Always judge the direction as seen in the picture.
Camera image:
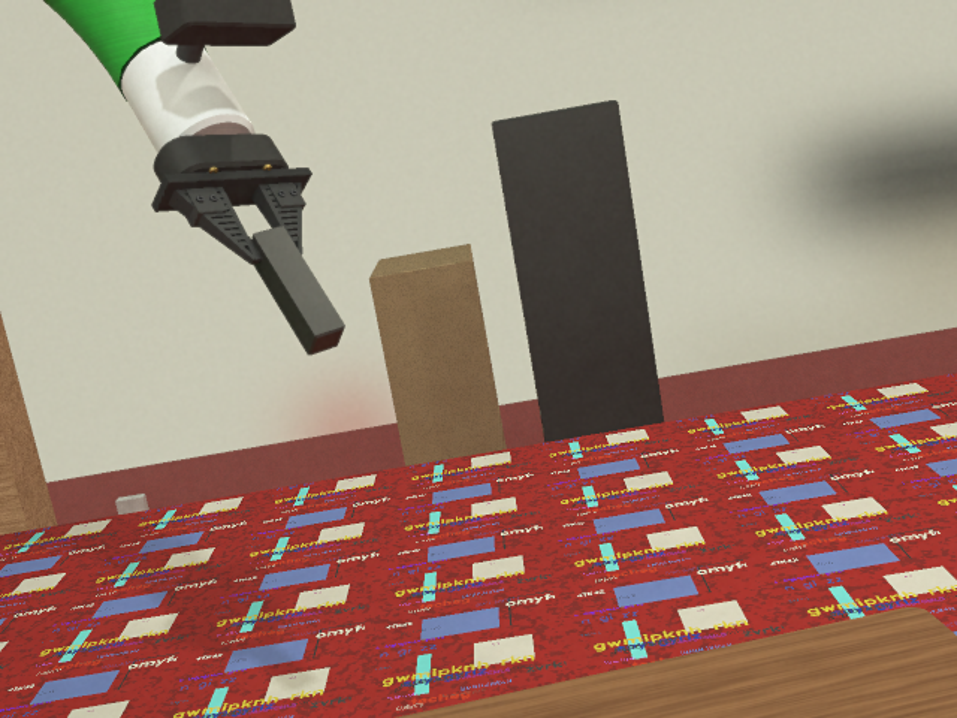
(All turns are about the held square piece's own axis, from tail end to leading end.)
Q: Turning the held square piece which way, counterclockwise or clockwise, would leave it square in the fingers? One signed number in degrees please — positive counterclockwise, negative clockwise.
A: -13

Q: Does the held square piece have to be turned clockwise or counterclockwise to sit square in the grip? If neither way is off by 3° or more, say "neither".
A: Clockwise

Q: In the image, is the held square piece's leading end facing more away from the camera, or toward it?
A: Toward
